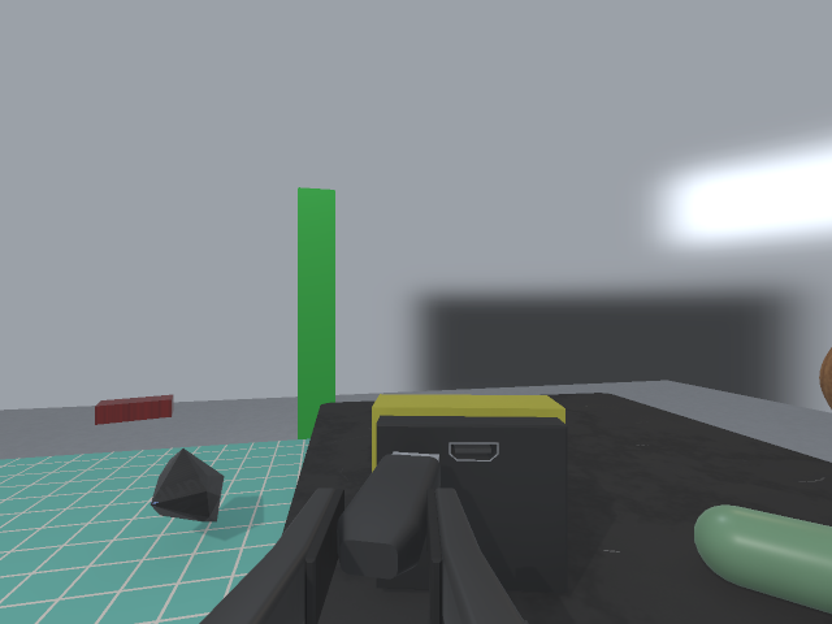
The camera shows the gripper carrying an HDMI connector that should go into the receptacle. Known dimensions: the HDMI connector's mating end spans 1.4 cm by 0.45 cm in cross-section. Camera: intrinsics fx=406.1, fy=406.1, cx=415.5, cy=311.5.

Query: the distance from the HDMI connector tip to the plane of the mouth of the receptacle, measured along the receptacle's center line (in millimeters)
4.5 mm
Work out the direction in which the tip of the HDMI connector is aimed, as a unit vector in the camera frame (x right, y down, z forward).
[0.18, 0.00, 0.98]
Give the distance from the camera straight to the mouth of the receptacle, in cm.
13.4 cm
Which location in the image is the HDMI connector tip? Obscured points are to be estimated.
(416, 460)
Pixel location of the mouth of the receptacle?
(473, 451)
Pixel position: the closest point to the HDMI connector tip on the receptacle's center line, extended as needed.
(475, 457)
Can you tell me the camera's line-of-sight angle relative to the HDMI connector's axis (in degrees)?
23°
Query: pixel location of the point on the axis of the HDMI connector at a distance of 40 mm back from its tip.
(381, 532)
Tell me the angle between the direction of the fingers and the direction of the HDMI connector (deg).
10°
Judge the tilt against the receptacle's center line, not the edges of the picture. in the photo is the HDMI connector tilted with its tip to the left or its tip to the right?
right
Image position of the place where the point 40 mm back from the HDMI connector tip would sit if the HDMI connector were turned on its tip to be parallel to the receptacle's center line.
(409, 533)
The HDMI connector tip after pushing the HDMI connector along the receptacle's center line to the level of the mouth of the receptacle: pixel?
(417, 455)
